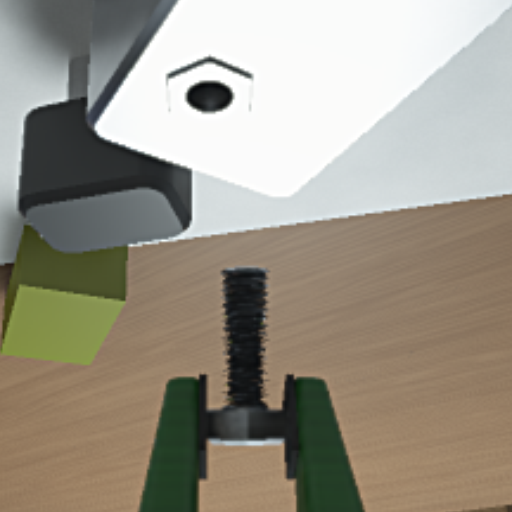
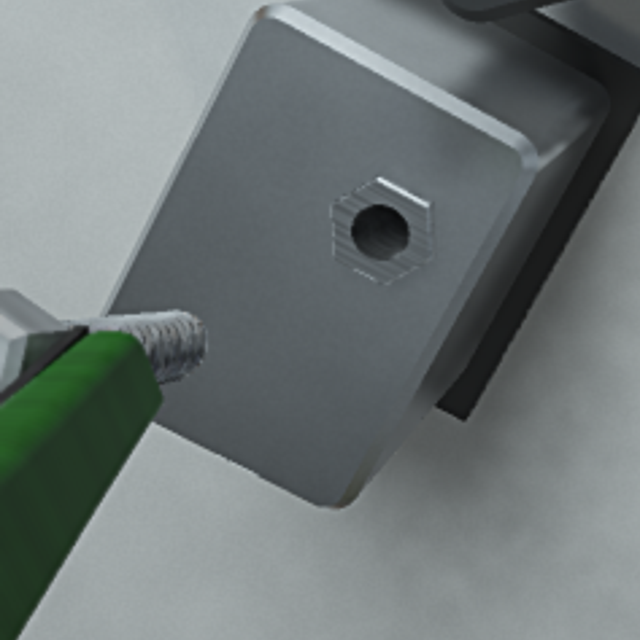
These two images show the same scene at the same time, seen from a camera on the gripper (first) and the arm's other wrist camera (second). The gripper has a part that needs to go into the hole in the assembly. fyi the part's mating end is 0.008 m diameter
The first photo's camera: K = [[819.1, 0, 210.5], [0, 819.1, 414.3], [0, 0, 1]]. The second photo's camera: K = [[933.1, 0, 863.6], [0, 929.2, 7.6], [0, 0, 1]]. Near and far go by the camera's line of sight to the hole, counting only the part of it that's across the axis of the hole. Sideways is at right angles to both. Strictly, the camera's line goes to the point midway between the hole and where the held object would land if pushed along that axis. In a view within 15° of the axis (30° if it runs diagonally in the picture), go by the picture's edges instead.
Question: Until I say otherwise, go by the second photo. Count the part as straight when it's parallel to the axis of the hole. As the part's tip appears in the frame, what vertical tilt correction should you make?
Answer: Tip tilted up
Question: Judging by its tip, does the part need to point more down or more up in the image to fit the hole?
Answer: up
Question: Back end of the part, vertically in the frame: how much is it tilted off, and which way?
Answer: 18°, up
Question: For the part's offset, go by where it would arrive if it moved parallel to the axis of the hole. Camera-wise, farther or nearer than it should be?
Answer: Farther
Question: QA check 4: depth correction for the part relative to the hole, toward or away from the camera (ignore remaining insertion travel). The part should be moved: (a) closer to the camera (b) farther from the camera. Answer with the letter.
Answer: a
